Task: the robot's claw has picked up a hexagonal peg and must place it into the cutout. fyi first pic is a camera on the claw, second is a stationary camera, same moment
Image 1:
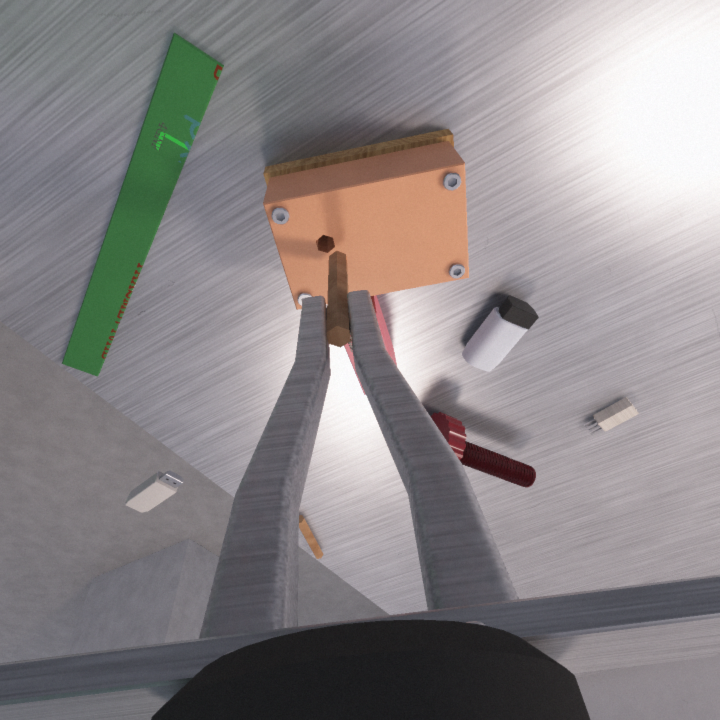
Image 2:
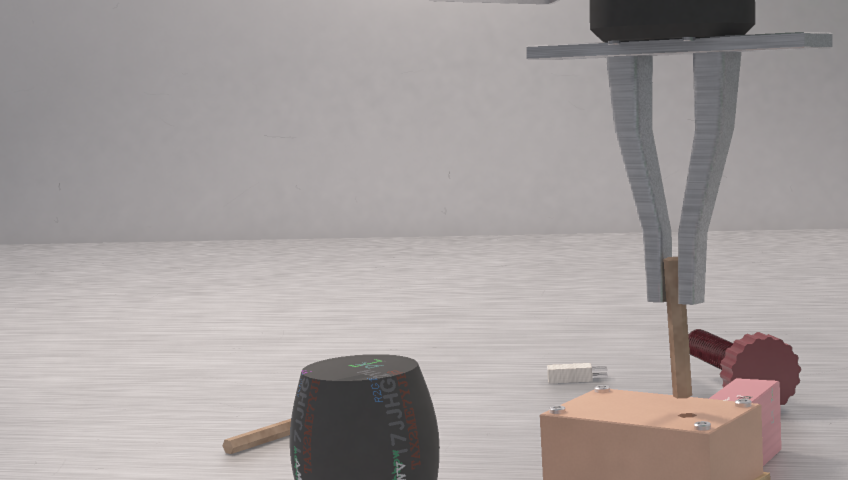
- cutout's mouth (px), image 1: [325, 244]
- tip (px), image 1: [338, 259]
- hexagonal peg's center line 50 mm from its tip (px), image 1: [338, 323]
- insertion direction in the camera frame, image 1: [-0.06, -0.63, 0.77]
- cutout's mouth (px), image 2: [687, 415]
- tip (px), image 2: [682, 395]
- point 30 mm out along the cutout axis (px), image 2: [684, 343]
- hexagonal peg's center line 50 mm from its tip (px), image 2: [674, 278]
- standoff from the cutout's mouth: 7 mm
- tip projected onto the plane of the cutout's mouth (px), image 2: [683, 411]
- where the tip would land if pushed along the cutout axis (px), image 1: [337, 252]
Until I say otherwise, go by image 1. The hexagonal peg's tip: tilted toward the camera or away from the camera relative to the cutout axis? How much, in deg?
away, 4 degrees
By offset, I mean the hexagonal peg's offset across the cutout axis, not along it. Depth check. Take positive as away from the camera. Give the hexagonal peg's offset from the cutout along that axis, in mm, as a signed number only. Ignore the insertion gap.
+4
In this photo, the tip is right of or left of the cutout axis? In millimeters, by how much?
right, 5 mm
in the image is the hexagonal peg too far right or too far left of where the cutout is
too far right
